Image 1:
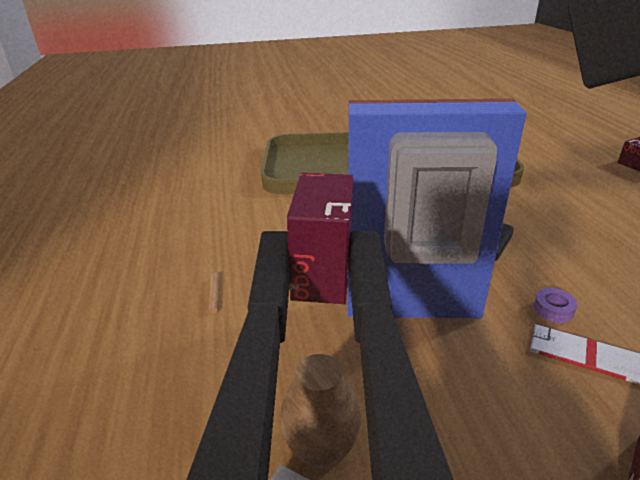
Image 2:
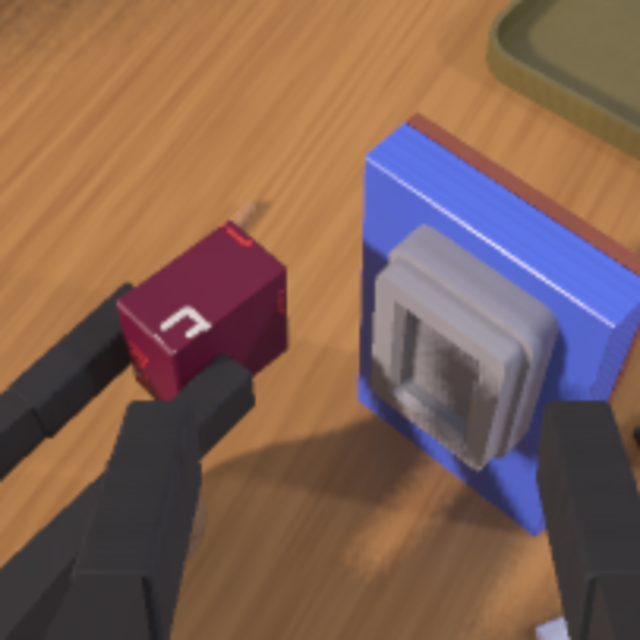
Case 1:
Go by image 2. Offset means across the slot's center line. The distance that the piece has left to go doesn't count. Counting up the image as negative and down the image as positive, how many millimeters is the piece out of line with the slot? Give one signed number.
-42.8 mm

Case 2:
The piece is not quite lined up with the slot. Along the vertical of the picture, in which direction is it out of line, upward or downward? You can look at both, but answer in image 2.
Upward

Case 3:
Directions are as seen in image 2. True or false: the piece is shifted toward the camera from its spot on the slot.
False

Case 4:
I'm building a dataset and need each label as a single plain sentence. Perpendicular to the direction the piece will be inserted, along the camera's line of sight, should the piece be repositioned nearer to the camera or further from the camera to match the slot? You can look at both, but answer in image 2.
It should be repositioned nearer to the camera.

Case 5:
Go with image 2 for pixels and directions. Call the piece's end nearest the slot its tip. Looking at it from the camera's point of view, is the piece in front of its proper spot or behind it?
behind

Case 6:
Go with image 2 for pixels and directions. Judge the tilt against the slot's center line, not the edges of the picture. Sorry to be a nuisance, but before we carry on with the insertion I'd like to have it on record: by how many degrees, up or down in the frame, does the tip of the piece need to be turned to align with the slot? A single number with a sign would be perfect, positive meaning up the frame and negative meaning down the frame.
+3°
